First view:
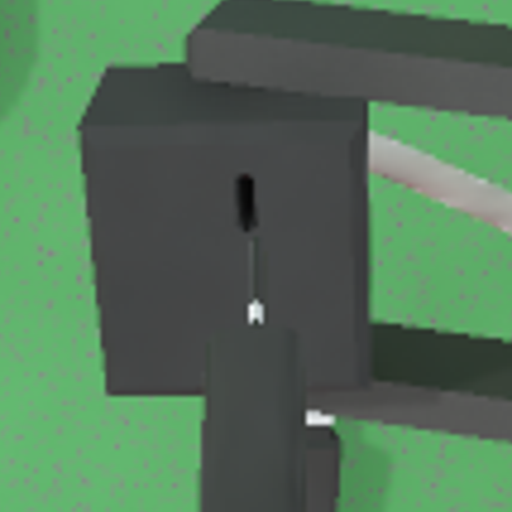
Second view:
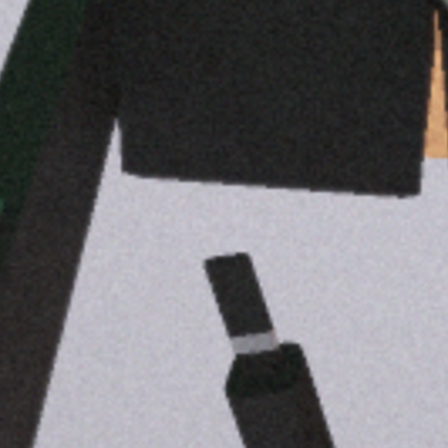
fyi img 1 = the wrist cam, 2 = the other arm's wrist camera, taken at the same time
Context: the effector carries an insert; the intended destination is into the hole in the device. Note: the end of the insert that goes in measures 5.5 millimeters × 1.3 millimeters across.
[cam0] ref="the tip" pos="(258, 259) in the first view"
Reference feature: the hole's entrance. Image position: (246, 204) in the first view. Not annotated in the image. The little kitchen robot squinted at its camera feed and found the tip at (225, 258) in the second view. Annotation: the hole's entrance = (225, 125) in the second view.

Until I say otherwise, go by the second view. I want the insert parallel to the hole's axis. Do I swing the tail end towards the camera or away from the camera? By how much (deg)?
5° away
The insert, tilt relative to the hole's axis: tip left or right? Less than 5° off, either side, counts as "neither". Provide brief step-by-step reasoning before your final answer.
Tip at (225, 258)
20 mm back along its center line: (274, 400)
If it were straight, that would be at (229, 397)
The difference has a component of 44.5 px right
At about 8.6 px/mm, that's 44.5 / 8.6 = 5.2 mm
Its tail end leans asin(5.2 / 20) = 15° that way, so its tip points left
Answer: Left
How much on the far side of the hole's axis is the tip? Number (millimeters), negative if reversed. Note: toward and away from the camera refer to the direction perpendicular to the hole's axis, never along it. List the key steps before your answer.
The second view: tip at (225, 258), hole at (225, 125)
The first view: tip at (258, 259), hole at (246, 204)
Let g be the gap along the axis, d the offset away from the second view's camera, and s the offset to the right in the second view
s ≈ -0.4 mm
In the second view it looks 14.5 mm out along the axis: 0.85 g - 0.53 d = 14.5
In the first view it looks 2.1 mm across the axis (right is positive): -1.0 d + 0.01 s = 2.1
Solving: g = 15.7 mm, d = -2.1 mm
Answer: -2.1
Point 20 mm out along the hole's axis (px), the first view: (232, 276)
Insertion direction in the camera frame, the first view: [0.02, -0.52, 0.85]
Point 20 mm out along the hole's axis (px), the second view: (230, 276)
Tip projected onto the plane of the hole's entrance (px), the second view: (222, 136)
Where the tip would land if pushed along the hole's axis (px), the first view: (266, 204)
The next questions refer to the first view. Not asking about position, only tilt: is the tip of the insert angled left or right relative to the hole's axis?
Left
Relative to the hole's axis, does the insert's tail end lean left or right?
Right
